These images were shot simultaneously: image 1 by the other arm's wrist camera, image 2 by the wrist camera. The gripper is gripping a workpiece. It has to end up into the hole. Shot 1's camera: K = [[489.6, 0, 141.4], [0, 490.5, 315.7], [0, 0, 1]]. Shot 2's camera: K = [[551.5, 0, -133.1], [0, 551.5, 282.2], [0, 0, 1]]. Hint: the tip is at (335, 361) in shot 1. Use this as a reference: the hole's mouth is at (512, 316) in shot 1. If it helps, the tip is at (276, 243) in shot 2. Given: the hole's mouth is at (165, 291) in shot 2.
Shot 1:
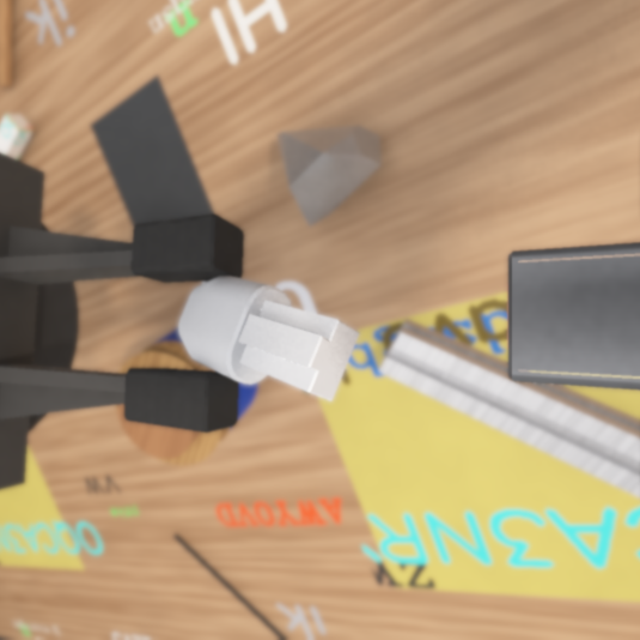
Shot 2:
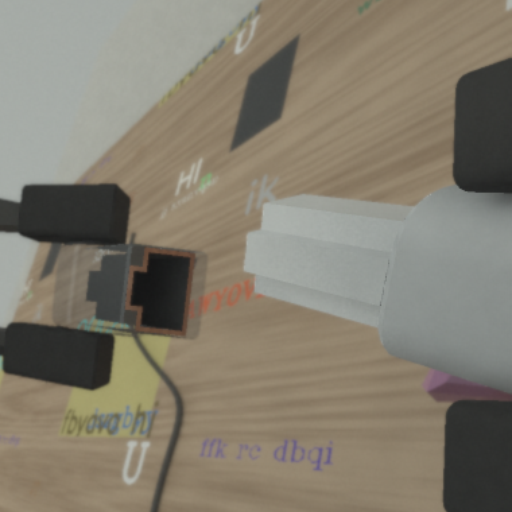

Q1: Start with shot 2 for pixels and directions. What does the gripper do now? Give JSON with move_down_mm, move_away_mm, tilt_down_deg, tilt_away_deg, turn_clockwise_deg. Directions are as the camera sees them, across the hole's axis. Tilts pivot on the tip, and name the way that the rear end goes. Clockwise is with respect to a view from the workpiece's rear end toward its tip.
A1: {"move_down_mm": 6.8, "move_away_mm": -0.8, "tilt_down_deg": -15, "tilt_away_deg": -15, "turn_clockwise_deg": 17}
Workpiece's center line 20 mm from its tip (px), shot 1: (243, 329)
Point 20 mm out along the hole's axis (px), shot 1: (344, 316)
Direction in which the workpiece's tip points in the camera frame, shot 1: [0.53, 0.22, -0.82]
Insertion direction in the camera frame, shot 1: [0.76, 0.00, -0.65]
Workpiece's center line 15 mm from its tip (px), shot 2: (423, 272)
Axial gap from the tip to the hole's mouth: 21.3 mm
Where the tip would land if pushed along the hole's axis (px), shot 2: (169, 250)
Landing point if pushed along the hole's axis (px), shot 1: (512, 372)
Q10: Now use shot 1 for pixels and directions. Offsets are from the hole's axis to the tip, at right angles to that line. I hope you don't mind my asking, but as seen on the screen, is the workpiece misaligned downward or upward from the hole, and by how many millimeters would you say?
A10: Downward, 6.9 mm
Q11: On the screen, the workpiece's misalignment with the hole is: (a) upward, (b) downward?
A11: (b) downward
